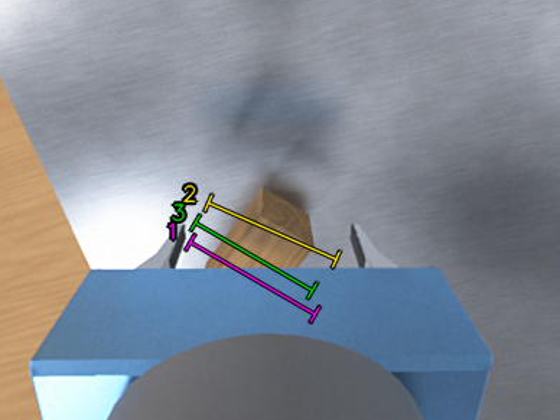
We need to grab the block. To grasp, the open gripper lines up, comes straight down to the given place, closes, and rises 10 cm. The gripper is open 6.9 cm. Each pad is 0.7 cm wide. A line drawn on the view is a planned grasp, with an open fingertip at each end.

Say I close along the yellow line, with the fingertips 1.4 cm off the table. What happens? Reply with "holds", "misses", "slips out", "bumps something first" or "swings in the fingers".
holds
